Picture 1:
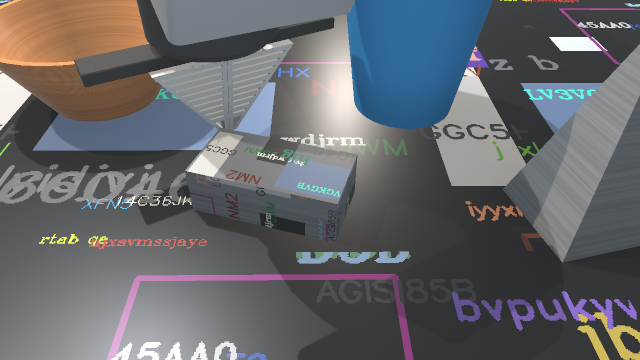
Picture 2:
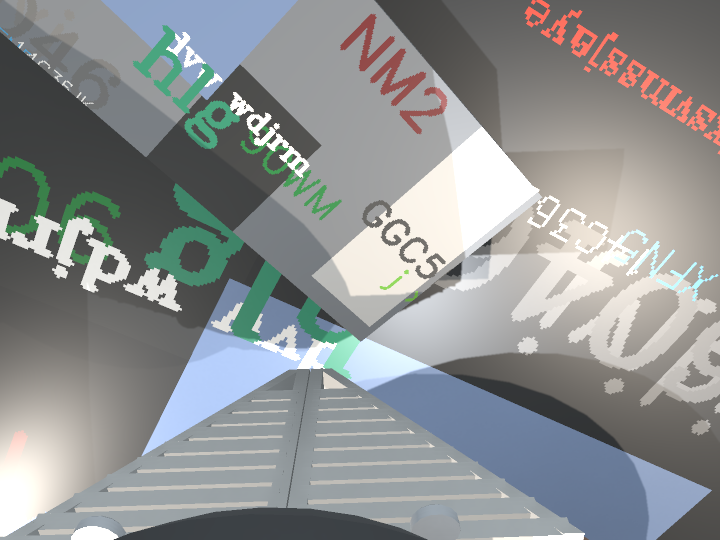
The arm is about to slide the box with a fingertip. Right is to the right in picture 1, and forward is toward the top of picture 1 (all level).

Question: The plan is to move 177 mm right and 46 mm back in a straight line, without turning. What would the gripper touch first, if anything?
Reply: The cup
